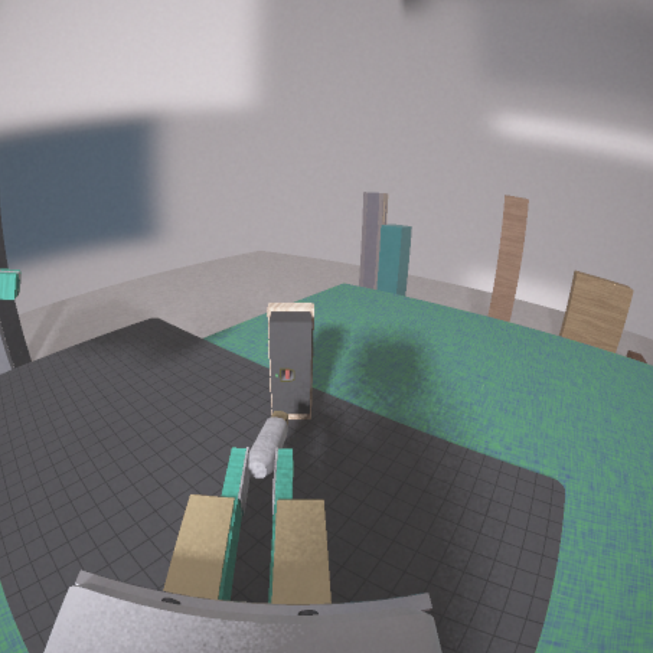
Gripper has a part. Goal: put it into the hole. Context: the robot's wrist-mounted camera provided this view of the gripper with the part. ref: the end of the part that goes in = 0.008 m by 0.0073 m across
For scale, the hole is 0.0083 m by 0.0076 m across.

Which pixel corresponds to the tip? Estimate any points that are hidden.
[281, 417]
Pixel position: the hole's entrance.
[287, 375]
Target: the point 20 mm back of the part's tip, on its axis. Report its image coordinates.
[273, 435]
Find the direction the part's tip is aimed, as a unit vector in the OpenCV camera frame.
[0.14, -0.19, 0.97]
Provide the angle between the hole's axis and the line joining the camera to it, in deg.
31
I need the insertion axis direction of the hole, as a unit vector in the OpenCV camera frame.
[-0.01, -0.40, 0.92]
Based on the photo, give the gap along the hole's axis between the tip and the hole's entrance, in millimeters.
41.3
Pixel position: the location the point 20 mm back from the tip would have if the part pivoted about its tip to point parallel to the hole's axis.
[279, 443]
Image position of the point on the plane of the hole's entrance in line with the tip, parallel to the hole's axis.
[284, 377]
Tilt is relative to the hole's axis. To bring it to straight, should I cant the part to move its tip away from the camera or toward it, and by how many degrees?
Tip toward the camera, 12°
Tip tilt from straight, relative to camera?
12° away from the camera.
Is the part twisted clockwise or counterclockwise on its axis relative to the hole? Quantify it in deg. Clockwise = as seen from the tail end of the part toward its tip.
Unclear from this view: somewhere between 16° clockwise and 15° counterclockwise. I'd look again from closer, or from another side.
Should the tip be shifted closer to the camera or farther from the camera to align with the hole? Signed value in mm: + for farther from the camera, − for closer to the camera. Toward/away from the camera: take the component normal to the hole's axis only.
-1.7
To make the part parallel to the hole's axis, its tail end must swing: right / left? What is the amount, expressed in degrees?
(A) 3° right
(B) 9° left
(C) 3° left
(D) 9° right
D
